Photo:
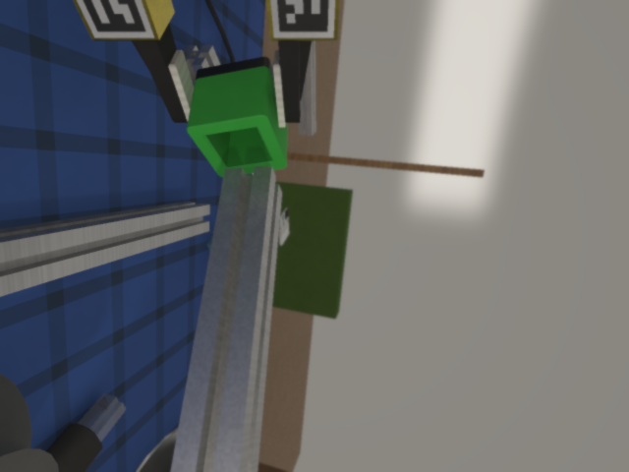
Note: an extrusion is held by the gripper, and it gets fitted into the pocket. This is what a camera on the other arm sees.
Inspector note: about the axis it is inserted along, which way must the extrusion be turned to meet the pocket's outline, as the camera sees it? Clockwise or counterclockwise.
counterclockwise

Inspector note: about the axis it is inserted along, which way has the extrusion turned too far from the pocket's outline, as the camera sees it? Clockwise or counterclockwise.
clockwise

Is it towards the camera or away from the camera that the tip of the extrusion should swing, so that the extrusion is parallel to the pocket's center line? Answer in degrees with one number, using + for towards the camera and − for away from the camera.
-1.3

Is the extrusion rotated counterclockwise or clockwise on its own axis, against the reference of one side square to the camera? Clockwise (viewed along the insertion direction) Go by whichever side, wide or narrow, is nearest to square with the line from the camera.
counterclockwise

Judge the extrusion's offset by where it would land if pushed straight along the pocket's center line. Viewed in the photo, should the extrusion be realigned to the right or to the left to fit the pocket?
Left

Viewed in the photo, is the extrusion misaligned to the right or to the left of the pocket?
Right

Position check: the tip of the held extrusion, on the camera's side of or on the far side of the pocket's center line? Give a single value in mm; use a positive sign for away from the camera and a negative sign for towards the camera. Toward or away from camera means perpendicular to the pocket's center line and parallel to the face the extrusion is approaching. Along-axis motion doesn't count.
+5

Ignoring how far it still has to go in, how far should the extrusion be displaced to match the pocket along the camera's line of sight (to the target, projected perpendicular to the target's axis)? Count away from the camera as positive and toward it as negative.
-5 mm

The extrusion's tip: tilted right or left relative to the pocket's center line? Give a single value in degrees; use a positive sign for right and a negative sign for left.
+3.5
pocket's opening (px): (240, 150)
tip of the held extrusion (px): (255, 181)
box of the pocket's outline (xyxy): [205, 128, 272, 169]
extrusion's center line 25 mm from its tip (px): (245, 251)
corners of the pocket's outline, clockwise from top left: (205, 136), (256, 128), (272, 162), (226, 169)
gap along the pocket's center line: 8 mm
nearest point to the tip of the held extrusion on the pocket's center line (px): (238, 170)
